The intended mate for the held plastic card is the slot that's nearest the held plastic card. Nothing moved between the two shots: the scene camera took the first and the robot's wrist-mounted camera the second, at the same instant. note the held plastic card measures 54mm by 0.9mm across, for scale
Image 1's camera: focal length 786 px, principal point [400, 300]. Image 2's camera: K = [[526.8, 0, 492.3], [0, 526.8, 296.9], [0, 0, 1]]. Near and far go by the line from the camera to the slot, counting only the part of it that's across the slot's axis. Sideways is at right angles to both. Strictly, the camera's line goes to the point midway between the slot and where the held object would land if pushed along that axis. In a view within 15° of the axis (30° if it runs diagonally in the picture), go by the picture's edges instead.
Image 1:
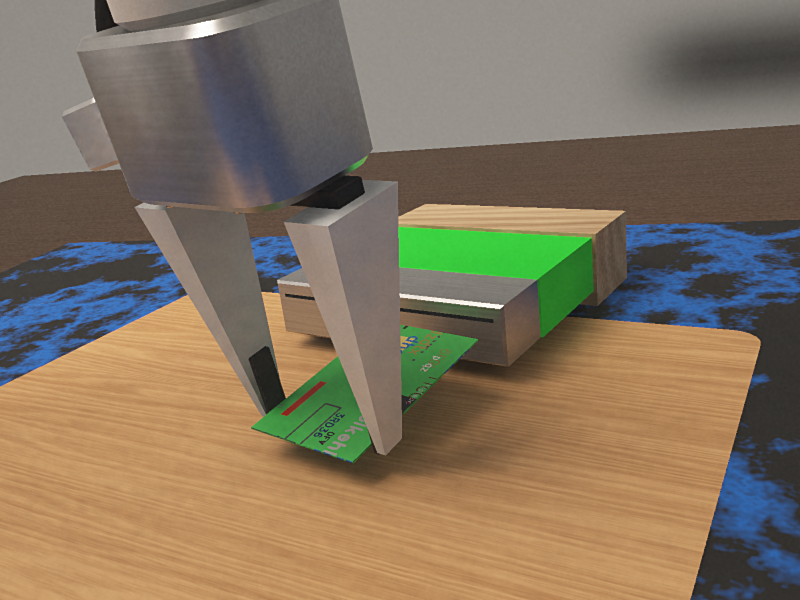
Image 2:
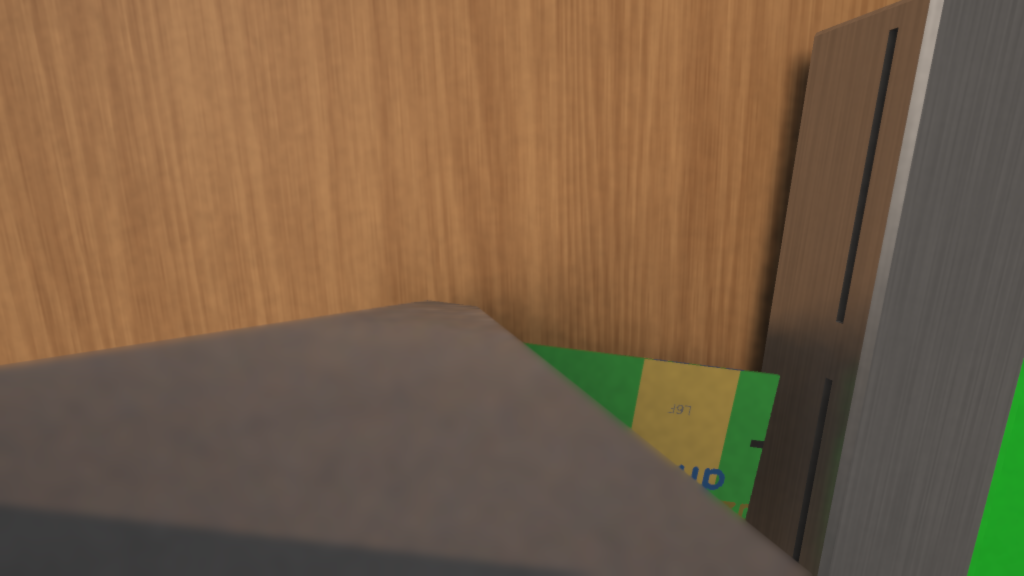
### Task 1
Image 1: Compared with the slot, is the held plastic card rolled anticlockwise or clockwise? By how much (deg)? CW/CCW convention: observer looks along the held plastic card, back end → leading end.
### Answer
0 deg

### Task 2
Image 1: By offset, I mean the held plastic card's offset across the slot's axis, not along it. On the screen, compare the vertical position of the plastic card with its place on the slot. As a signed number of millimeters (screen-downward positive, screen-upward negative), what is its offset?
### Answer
+2.7 mm

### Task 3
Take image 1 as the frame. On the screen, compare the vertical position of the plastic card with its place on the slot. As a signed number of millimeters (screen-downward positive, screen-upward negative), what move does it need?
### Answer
-2.7 mm

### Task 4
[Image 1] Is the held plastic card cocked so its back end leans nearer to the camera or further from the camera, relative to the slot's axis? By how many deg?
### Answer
9 deg further

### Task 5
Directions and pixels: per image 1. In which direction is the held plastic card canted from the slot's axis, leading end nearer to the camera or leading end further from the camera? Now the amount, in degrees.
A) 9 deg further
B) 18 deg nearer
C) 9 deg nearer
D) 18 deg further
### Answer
C

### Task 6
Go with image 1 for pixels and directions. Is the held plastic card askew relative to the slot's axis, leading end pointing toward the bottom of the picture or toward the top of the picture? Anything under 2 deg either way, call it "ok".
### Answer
up

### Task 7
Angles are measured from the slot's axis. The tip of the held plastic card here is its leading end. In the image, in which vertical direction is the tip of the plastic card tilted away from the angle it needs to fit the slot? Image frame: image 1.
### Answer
Up

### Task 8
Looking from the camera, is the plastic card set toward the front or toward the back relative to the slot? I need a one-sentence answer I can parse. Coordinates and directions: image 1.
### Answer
It is set toward the back.

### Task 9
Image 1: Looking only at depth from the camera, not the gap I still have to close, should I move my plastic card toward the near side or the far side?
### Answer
Toward the near side.
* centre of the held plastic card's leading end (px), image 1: [427, 330]
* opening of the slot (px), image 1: [439, 314]
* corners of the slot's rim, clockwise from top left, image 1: [390, 306], [492, 319], [492, 323], [391, 310]
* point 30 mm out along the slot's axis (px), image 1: [403, 339]
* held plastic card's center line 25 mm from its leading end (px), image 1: [394, 359]
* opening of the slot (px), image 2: [806, 499]
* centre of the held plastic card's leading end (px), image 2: [751, 491]
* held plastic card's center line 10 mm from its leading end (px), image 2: [706, 485]
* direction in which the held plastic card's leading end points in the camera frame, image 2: [0.99, 0.12, 0.01]
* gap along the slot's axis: 10.8 mm
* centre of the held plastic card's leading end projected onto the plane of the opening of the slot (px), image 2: [795, 489]
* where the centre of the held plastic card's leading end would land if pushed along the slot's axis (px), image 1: [439, 321]
